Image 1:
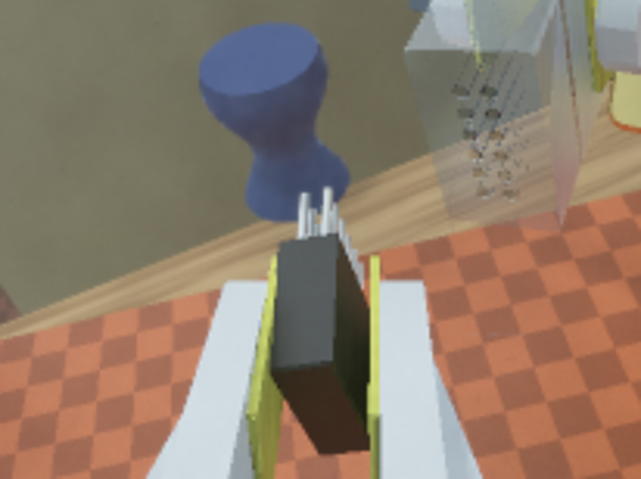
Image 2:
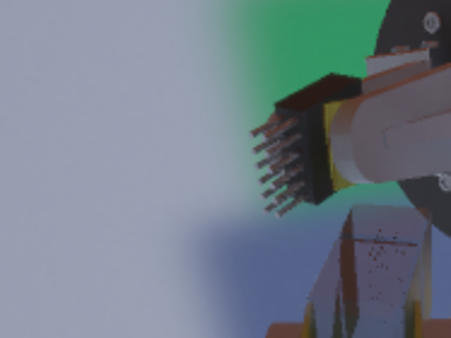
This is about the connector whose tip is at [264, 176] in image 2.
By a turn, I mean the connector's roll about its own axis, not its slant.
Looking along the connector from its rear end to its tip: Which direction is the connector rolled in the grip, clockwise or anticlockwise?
anticlockwise
